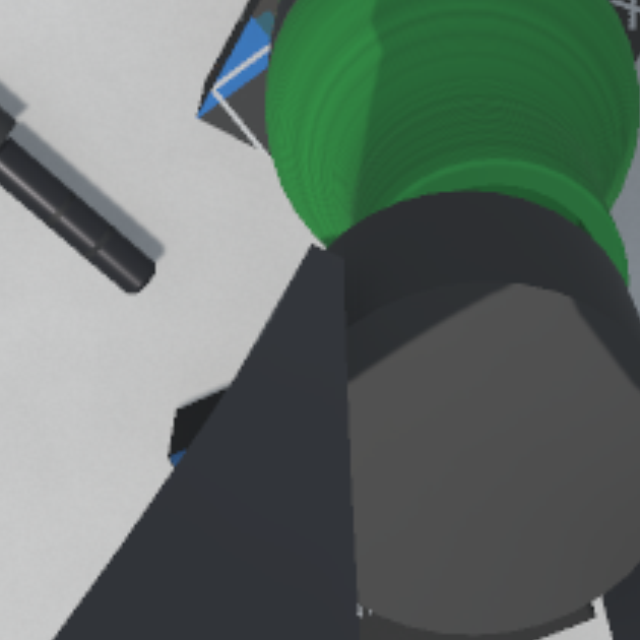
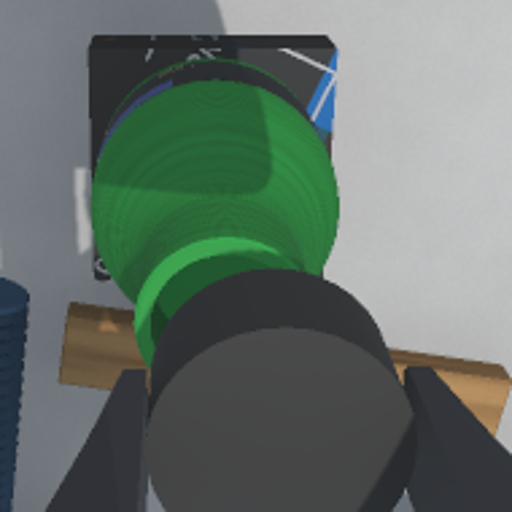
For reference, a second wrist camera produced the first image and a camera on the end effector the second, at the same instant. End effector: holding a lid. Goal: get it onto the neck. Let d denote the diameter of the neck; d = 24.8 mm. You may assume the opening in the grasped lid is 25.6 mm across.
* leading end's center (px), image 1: [459, 356]
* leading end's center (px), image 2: [269, 379]
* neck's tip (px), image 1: [491, 290]
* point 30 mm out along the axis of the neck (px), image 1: [529, 460]
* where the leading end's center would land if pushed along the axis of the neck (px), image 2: [259, 323]
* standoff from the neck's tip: 16.8 mm
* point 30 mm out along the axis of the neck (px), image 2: [236, 436]
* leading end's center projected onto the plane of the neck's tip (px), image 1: [445, 271]
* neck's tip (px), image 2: [225, 325]
